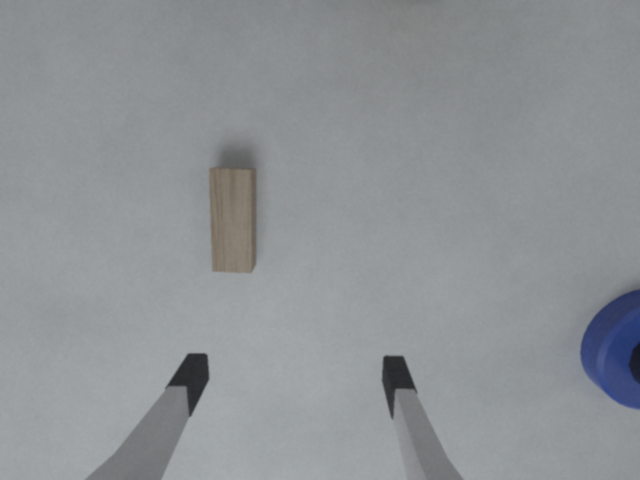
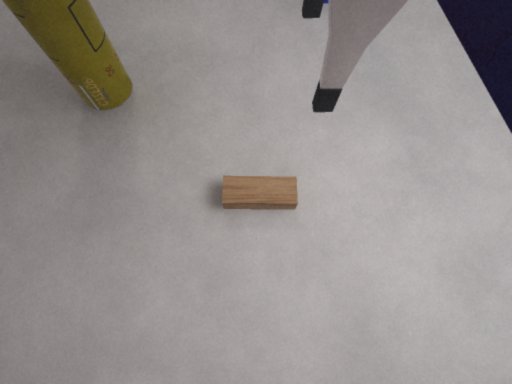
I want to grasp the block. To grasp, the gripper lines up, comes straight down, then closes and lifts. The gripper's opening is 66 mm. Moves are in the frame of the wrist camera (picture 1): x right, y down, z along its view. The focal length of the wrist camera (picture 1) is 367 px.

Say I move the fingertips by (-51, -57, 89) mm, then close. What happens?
The fingers miss it, and close on air.
